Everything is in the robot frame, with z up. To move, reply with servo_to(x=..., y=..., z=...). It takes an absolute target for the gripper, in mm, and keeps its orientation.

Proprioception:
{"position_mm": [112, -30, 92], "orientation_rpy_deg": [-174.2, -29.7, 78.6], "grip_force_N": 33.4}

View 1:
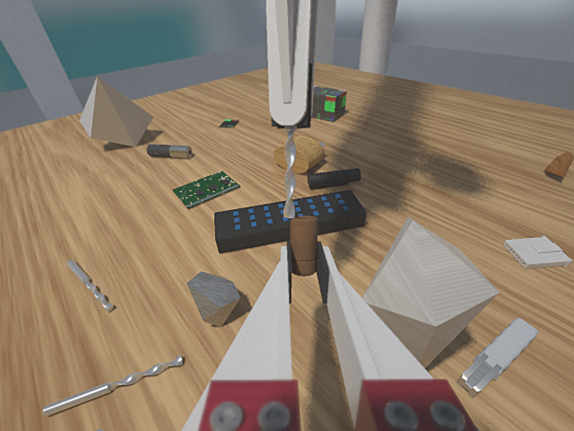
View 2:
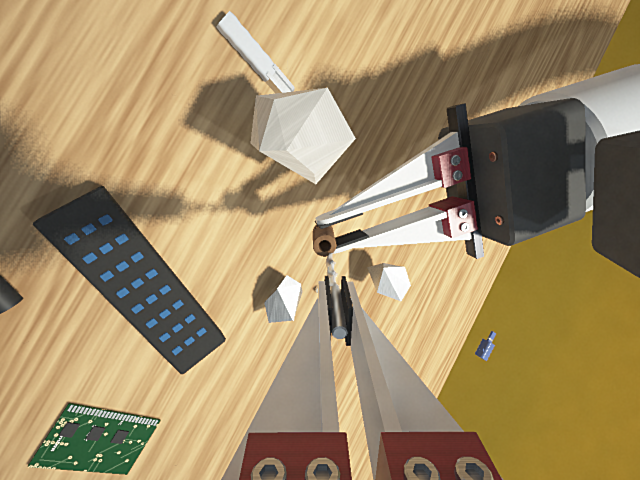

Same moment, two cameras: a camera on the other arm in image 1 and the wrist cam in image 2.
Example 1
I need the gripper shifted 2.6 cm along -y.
servo_to(x=112, y=-56, z=92)
